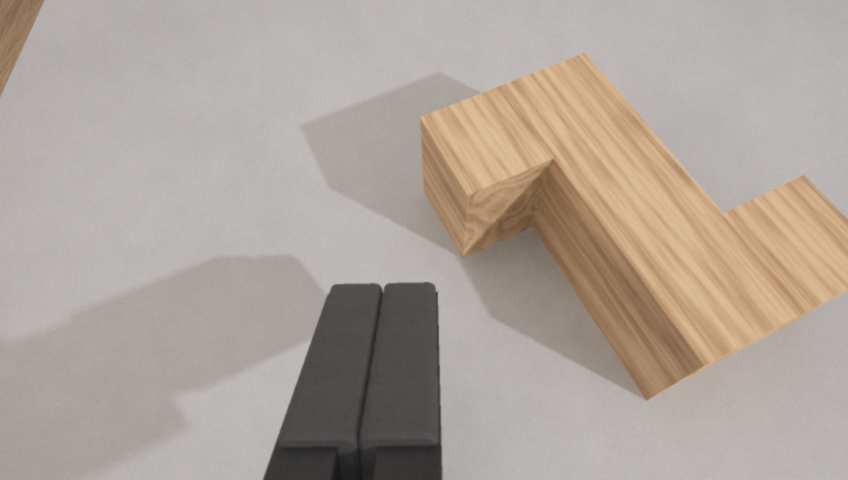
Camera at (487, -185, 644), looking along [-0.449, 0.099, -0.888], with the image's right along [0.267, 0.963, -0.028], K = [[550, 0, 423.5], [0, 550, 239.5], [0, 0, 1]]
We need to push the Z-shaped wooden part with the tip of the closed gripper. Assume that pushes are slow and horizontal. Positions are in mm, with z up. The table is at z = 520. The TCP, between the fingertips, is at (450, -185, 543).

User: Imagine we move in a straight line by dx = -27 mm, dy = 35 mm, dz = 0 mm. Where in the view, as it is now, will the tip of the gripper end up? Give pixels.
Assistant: (508, 163)

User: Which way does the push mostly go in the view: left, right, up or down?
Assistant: up

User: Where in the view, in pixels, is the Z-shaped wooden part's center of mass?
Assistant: (615, 221)

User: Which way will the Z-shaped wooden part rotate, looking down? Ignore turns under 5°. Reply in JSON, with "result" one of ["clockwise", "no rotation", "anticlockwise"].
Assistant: {"result": "clockwise"}
